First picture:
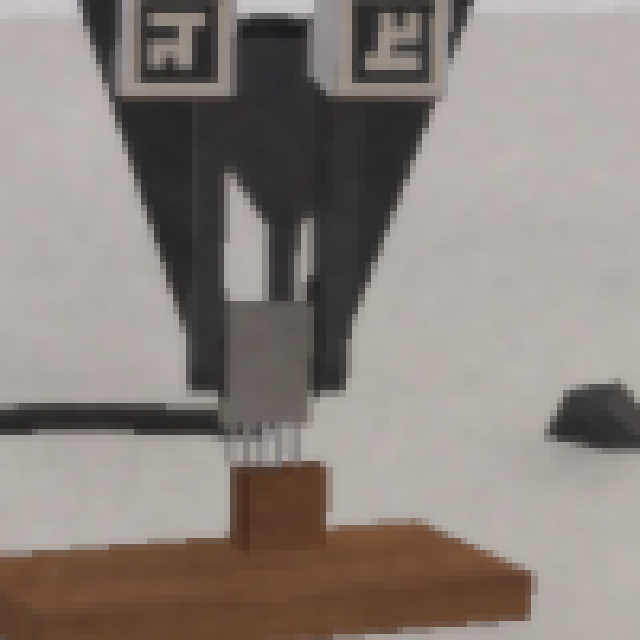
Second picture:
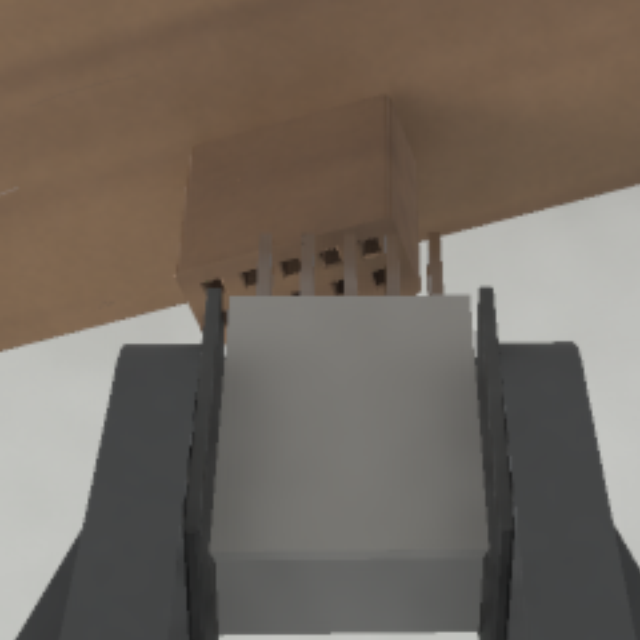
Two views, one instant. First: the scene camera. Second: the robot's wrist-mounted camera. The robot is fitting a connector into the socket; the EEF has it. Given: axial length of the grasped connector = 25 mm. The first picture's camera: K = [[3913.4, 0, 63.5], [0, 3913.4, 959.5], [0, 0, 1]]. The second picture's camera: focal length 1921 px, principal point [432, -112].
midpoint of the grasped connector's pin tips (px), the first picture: [263, 465]
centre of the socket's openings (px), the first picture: [280, 466]
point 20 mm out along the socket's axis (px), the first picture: [284, 339]
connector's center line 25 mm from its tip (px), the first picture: [266, 304]
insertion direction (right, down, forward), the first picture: [-0.01, 0.95, 0.33]
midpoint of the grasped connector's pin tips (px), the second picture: [350, 253]
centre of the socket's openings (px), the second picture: [298, 283]
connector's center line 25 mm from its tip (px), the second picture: [349, 591]
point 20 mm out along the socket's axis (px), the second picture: [288, 537]
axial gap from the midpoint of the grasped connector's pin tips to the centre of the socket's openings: 0.9 mm
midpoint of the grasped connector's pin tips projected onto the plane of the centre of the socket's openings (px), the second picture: [350, 243]
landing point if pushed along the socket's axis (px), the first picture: [262, 470]
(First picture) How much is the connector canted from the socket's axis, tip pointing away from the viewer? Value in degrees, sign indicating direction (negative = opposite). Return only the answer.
-1
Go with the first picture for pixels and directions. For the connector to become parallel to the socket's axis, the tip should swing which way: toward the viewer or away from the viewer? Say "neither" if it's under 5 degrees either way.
neither
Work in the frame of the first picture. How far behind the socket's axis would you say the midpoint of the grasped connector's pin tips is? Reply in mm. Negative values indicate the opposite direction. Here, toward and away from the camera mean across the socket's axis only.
-3.5
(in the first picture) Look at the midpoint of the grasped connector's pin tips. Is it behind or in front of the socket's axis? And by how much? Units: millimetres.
in front, 3.5 mm
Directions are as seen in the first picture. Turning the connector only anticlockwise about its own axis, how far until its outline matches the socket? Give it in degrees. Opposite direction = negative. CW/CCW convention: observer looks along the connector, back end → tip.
19
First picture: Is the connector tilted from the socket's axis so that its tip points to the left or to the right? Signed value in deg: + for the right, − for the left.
0
